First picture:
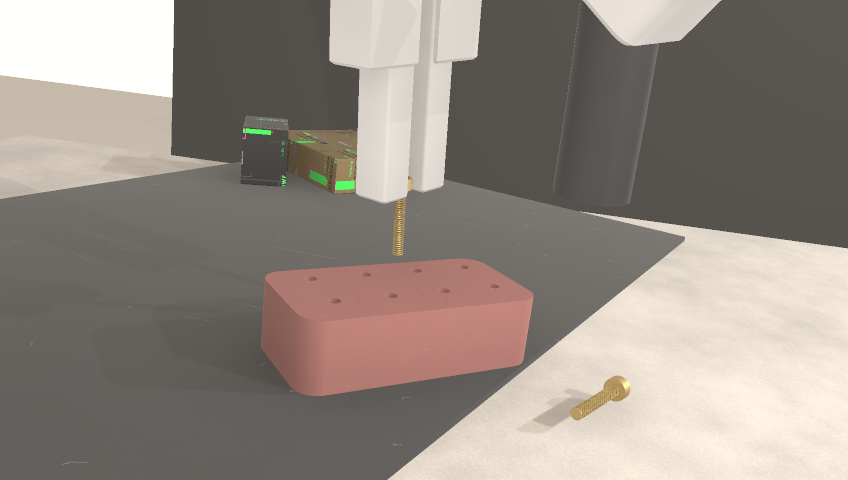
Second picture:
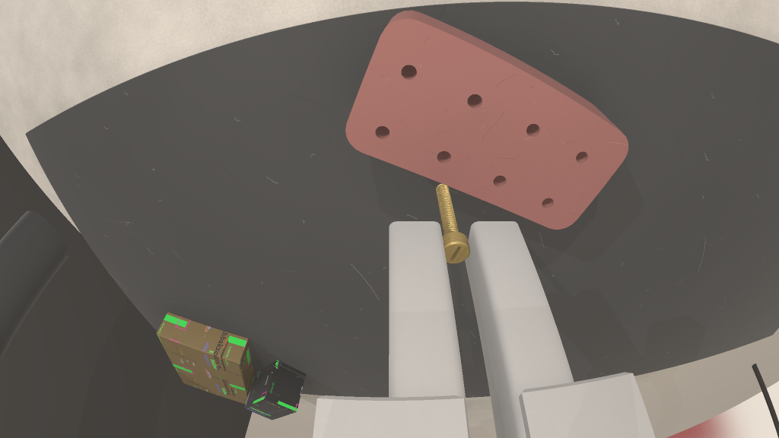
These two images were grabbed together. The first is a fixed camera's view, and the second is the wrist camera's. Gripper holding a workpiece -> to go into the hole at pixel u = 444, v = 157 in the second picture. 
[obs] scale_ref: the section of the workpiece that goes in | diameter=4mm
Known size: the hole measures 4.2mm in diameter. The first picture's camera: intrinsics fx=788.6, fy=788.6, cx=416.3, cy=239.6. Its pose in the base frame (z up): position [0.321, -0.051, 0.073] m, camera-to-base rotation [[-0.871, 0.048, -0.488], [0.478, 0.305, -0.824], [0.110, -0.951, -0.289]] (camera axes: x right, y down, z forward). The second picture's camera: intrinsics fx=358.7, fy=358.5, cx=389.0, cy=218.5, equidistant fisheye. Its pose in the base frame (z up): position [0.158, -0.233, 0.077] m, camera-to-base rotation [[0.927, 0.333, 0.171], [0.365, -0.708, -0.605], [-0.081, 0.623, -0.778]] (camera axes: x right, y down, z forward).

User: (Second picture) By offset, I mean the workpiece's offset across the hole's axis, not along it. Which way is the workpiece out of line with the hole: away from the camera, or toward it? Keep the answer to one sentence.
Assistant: It is out of line away from the camera.
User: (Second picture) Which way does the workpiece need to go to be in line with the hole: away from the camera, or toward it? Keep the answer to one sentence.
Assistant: It needs to go toward the camera.
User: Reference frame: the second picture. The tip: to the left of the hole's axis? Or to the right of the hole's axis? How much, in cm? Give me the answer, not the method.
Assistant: 0.1 cm left
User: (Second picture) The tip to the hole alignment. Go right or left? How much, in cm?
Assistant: 0.1 cm right
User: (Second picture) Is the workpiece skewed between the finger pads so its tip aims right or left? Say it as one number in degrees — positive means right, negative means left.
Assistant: 0
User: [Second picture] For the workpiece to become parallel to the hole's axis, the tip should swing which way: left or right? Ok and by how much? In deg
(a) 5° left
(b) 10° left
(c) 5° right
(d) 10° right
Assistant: c
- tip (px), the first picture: (397,253)
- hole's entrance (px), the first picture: (415,270)
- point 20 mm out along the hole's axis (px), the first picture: (421,216)
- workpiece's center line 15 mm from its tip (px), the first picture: (399,214)
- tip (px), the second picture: (442,188)
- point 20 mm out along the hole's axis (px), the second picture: (447,194)
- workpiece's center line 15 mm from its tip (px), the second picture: (448,219)
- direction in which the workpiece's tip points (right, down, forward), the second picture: [0.00, -0.63, 0.78]
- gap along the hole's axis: 0.4 cm
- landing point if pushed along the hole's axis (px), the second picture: (441,182)
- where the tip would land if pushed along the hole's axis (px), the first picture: (396,263)
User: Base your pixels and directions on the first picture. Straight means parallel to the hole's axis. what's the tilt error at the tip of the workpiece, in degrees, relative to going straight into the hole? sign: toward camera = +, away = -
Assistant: -4°
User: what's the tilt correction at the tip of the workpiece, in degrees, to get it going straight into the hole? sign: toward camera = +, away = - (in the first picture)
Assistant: +4°
